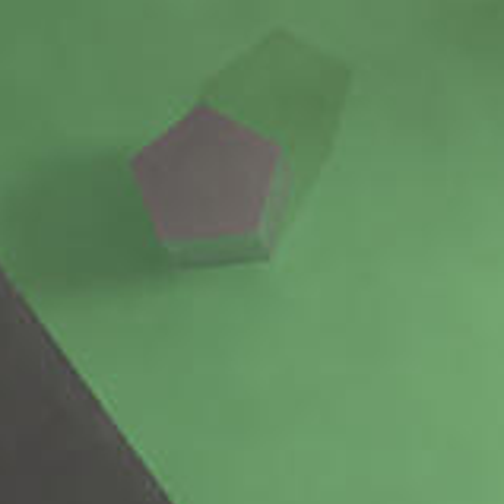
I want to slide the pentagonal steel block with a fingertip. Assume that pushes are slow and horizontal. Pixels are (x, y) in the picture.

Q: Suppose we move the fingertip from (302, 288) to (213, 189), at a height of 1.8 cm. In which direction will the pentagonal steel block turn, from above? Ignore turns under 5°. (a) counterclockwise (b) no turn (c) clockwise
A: b
